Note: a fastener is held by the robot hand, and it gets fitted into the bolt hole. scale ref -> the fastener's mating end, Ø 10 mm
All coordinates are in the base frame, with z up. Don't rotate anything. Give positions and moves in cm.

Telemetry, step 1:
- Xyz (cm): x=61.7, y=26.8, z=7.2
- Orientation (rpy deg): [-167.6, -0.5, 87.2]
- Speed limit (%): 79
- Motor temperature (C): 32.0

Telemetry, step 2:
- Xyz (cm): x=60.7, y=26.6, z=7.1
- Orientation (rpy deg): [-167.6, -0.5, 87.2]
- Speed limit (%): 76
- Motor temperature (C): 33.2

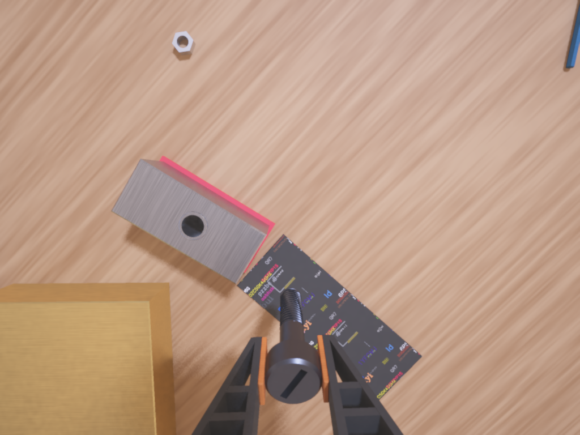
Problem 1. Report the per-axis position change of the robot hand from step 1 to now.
x=-1.0, y=-0.2, z=-0.1
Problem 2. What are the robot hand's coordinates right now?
x=60.7, y=26.6, z=7.1
